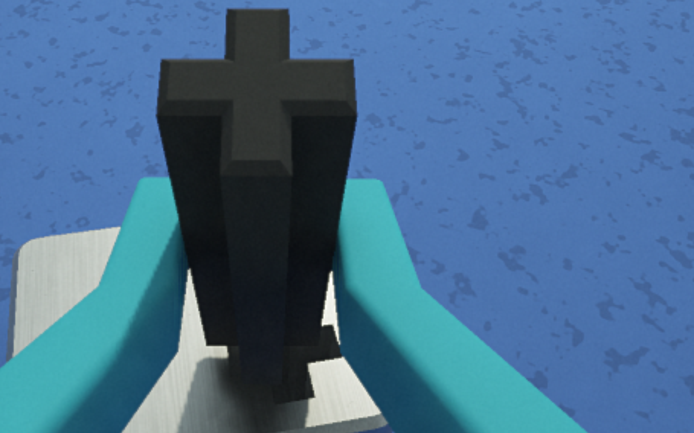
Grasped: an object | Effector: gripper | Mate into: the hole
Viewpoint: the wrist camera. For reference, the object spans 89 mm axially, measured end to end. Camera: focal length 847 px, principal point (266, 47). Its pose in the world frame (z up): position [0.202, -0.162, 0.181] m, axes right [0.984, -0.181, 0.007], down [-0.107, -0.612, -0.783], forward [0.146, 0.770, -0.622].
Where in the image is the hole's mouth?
(283, 349)
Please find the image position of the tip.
(262, 328)
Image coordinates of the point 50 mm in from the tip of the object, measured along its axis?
(260, 225)
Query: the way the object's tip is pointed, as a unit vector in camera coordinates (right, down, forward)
[0.00, 0.57, 0.82]
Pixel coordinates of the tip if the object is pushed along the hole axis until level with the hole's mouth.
(262, 341)
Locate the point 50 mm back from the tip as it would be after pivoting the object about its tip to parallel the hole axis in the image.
(263, 143)
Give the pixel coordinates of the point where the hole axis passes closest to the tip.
(284, 336)
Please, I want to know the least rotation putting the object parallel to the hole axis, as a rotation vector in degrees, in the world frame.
[-17, 4, 0]
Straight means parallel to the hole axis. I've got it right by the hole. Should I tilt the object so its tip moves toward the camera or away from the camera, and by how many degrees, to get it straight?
Tip toward the camera, 17°
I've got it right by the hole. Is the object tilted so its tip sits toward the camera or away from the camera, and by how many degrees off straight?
Tip away from the camera, 17°
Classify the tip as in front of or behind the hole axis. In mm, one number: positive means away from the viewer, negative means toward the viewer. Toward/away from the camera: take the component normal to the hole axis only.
1.7
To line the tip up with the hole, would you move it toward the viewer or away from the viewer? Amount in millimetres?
Toward, 1.7 mm
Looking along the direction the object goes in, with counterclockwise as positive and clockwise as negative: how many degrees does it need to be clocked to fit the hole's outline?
11°
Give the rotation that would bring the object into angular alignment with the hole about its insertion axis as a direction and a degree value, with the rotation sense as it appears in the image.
anticlockwise 11 deg
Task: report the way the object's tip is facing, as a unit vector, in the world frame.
[0.06, 0.28, -0.96]
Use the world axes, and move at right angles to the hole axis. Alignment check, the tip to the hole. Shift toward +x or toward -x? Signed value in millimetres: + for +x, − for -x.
3.8
